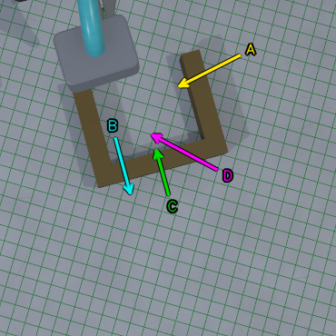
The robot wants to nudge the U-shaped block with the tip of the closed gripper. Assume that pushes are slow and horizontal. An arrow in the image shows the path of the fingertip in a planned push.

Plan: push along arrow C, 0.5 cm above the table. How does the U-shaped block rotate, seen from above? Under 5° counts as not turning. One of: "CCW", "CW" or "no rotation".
no rotation
